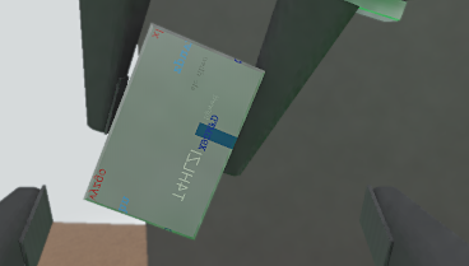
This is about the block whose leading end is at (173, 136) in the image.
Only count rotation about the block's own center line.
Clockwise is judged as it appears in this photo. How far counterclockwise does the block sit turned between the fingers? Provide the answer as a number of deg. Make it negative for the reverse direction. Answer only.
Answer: -5
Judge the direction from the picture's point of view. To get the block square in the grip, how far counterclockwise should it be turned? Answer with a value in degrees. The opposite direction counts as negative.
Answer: +5
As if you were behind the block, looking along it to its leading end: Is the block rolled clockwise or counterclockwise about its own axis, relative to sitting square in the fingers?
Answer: Counterclockwise
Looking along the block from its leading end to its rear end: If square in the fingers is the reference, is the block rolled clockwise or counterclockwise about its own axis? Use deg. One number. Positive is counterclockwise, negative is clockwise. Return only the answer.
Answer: -5
